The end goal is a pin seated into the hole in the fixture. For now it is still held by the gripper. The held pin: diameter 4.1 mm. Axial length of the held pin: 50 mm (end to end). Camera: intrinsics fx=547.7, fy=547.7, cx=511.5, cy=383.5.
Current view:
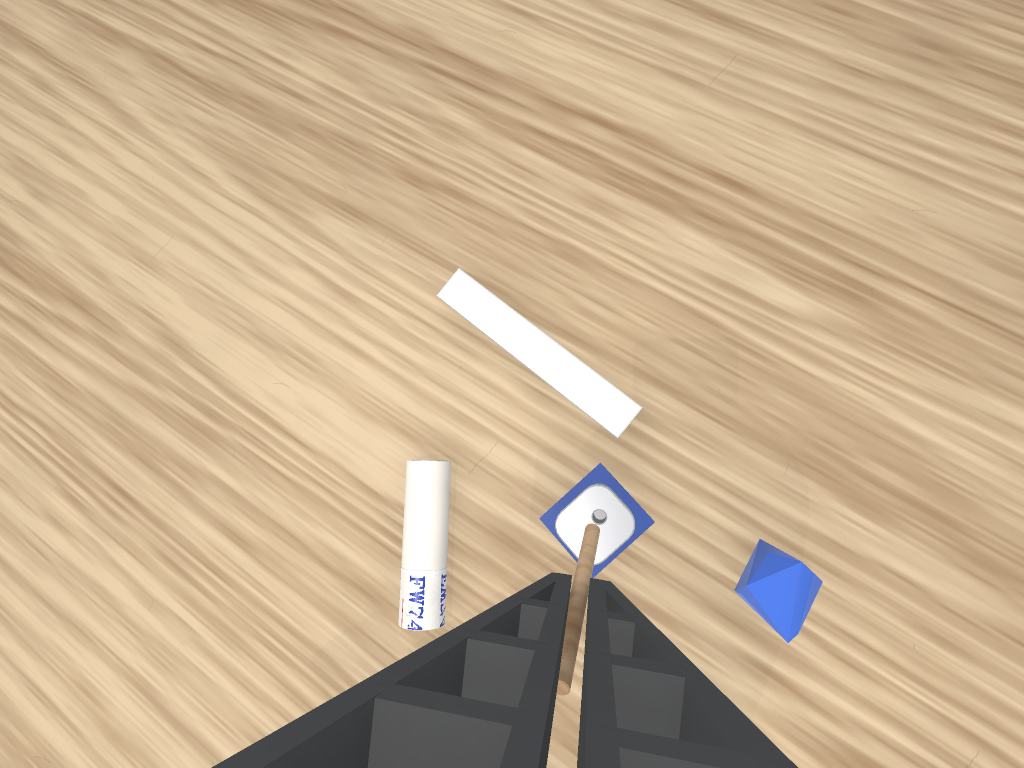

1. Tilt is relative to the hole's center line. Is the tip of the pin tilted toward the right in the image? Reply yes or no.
yes
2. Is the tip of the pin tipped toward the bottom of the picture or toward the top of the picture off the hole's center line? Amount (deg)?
32° up
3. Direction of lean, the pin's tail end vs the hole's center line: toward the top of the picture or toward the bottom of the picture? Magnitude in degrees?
32° down
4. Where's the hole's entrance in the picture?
(599, 516)
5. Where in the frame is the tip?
(592, 528)
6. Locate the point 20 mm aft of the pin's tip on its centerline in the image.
(582, 580)
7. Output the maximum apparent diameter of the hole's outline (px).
14
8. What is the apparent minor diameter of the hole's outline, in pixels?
13
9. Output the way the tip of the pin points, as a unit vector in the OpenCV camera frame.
[0.26, -0.40, 0.88]
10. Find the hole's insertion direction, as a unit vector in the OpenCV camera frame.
[0.18, 0.15, 0.97]
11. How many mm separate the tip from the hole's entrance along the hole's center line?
Hard to tell when looking along the axis: probably 35 to 56 mm. A side view would settle it.
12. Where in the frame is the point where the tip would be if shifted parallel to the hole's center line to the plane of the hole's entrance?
(596, 516)
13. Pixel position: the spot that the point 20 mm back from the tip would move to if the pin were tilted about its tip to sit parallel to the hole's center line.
(590, 537)
